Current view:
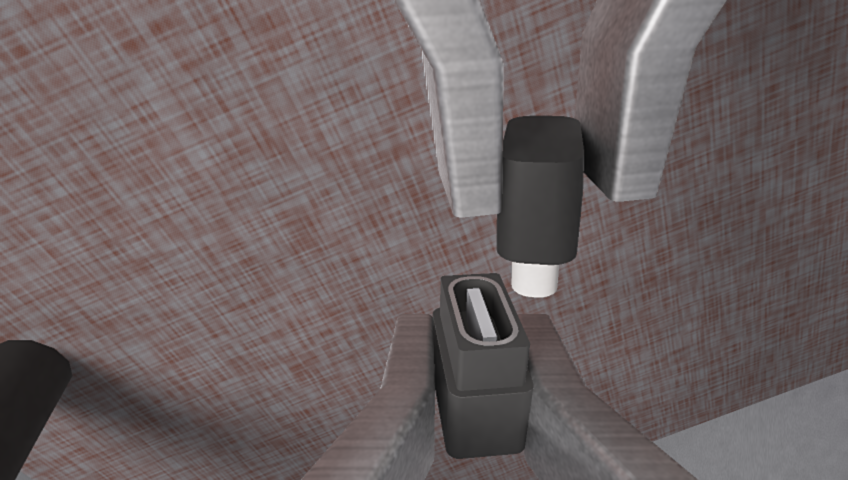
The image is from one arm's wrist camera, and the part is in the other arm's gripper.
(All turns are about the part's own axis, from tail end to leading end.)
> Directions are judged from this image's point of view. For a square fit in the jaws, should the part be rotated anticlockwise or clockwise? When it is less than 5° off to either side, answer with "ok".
Anticlockwise
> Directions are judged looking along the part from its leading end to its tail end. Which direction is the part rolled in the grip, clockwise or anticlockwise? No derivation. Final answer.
Anticlockwise
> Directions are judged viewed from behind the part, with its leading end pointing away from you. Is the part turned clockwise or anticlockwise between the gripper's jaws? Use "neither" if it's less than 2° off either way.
Clockwise
